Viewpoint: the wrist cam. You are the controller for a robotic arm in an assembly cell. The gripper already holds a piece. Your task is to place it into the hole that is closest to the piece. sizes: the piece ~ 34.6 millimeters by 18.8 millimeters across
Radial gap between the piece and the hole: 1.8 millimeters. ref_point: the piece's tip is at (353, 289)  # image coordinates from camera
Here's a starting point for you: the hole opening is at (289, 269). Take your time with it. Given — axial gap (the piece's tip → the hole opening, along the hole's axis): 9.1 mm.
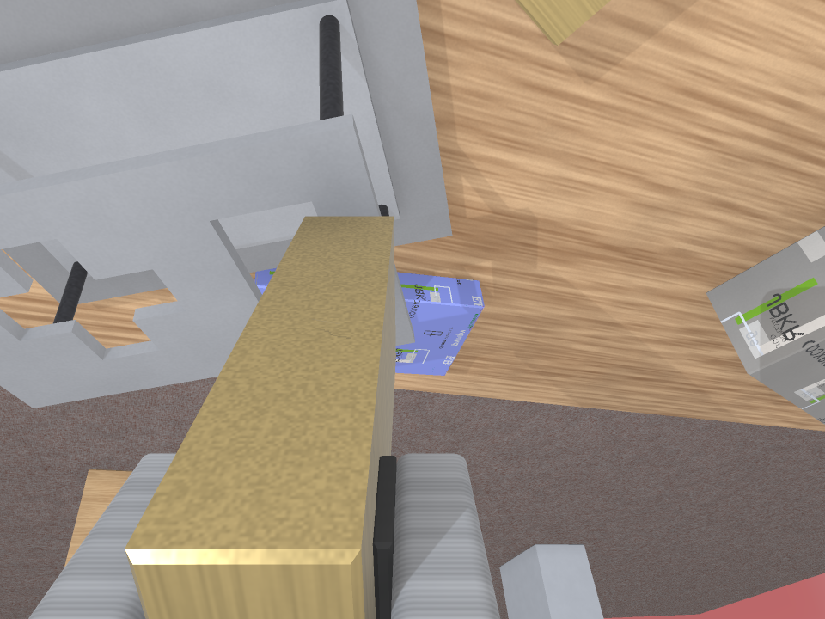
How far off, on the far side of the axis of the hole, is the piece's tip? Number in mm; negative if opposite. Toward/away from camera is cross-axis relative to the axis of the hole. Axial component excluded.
-4

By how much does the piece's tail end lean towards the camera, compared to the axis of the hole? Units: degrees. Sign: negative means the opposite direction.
25.5

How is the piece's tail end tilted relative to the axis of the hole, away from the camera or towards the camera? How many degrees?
25.5° towards

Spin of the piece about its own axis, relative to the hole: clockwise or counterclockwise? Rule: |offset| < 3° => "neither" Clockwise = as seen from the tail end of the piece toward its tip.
Clockwise

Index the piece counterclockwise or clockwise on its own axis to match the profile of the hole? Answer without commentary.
Counterclockwise

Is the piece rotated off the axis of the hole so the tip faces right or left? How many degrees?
8.1° right
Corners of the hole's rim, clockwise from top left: (209, 220), (311, 201), (354, 308), (271, 323)
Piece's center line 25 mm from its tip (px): (341, 344)
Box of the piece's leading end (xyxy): [309, 218, 392, 352]
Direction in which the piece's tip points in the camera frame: [0.00, -0.44, 0.90]
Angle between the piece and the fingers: 0.0°
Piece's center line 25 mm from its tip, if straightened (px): (357, 385)
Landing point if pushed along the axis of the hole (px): (352, 259)
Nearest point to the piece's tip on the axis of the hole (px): (288, 299)
